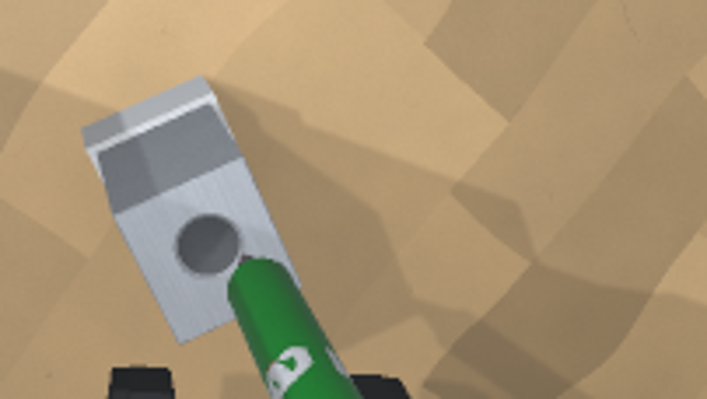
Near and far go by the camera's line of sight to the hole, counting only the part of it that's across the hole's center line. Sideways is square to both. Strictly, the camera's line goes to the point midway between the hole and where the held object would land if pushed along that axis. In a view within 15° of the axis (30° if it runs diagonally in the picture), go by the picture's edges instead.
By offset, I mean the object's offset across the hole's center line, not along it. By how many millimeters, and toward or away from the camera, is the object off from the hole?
2.3 mm toward the camera.
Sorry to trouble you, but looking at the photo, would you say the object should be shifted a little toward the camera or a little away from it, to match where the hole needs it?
away
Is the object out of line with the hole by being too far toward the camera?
Yes
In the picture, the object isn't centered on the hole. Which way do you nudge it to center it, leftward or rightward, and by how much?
Leftward, 4.6 mm
